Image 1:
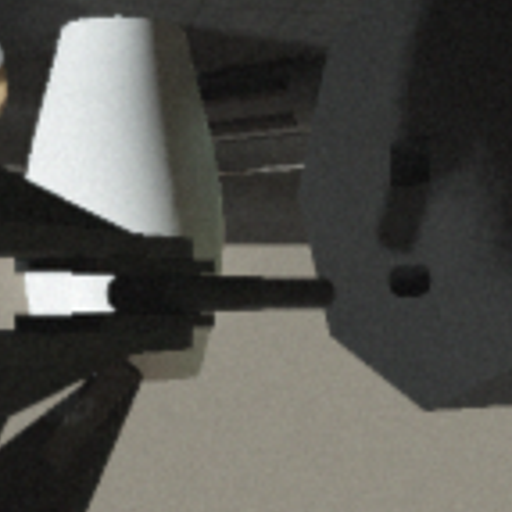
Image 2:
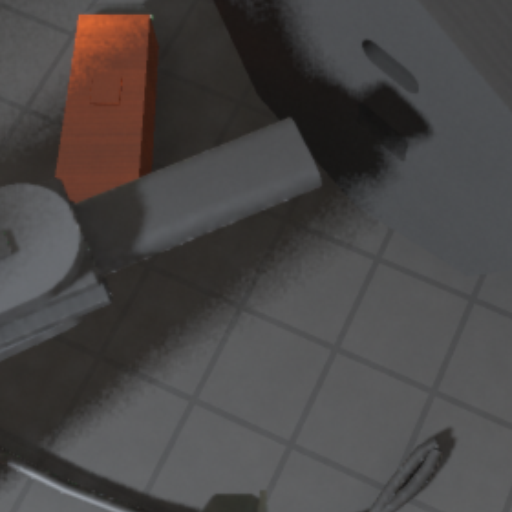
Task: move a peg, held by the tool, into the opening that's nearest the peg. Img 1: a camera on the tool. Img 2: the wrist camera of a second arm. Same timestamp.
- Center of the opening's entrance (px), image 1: [409, 280]
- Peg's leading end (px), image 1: [307, 293]
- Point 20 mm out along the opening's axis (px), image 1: [302, 279]
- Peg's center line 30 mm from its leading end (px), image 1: [171, 293]
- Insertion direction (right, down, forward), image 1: [0.87, 0.00, 0.49]
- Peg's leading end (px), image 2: [305, 151]
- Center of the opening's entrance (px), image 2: [390, 66]
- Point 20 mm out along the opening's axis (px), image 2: [287, 161]
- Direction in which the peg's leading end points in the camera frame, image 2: [0.91, -0.39, 0.14]
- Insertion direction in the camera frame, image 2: [0.69, -0.68, 0.24]
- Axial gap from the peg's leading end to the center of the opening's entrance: 18.2 mm
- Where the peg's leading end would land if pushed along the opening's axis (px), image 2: [399, 64]
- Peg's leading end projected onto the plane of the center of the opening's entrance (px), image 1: [403, 293]

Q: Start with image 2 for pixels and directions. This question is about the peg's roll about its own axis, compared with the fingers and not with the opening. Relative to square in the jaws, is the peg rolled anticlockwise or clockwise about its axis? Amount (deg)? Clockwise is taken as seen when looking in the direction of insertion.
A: 0°

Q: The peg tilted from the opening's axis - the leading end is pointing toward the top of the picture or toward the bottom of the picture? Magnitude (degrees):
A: Down, 20°

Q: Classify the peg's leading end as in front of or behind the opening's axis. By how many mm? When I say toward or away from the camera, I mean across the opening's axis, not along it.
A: In front, 2.5 mm

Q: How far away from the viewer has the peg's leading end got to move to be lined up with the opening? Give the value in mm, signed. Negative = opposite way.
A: 2.5

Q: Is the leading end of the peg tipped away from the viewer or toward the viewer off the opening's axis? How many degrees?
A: Toward, 8°

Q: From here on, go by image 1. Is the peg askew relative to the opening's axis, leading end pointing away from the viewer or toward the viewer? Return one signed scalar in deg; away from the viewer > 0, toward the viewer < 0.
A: 22

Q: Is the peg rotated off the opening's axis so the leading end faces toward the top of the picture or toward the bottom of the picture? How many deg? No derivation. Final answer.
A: 0°
